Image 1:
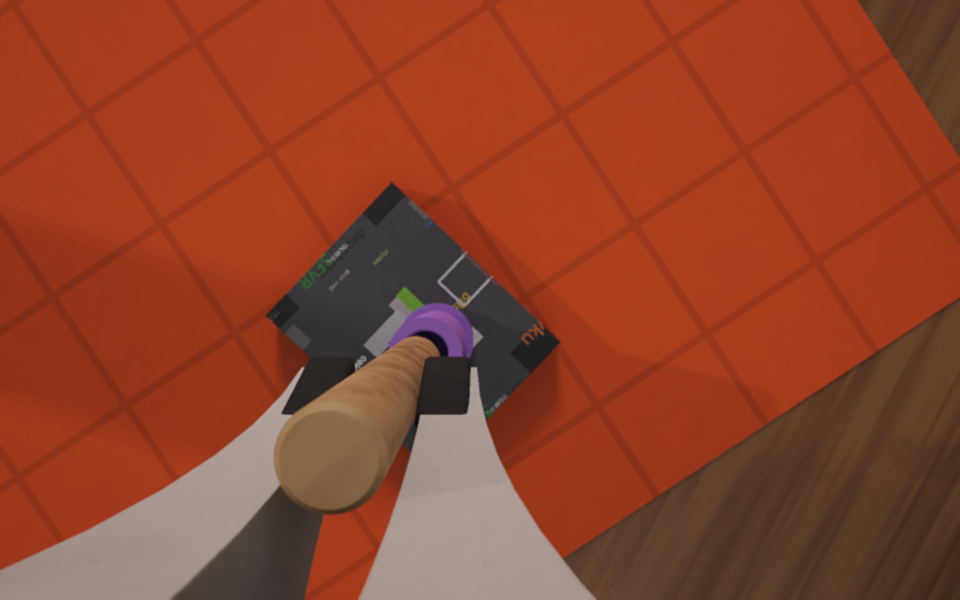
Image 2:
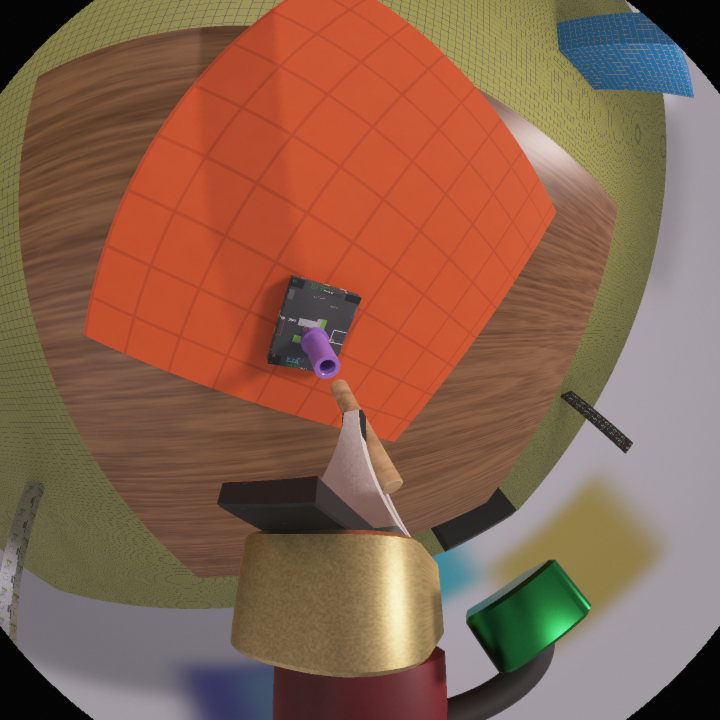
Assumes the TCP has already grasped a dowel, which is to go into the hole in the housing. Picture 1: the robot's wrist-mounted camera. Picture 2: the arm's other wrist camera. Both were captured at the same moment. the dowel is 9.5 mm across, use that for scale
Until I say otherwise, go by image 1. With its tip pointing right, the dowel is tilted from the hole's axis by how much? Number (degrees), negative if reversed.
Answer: 0.0
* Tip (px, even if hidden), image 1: [415, 361]
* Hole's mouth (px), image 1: [425, 354]
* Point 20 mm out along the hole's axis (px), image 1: [416, 365]
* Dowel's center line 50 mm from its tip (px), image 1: [369, 413]
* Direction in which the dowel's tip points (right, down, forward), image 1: [0.00, -0.02, 1.00]
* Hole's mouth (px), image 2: [327, 367]
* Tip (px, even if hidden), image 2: [338, 385]
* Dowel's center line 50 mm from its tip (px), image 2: [373, 452]
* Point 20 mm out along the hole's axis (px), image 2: [336, 386]
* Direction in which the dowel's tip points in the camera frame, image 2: [-0.35, -0.50, 0.79]
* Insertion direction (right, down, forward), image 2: [-0.35, -0.50, 0.79]
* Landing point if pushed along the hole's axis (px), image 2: [328, 366]
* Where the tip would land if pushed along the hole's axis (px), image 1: [425, 350]
